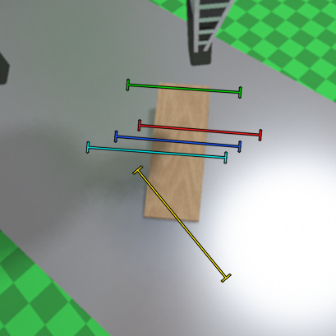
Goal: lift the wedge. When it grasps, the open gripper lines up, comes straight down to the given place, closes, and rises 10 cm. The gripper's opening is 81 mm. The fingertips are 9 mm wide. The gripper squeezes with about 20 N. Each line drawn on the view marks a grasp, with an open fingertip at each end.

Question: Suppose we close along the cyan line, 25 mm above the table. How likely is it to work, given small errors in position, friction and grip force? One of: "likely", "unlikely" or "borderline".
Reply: unlikely
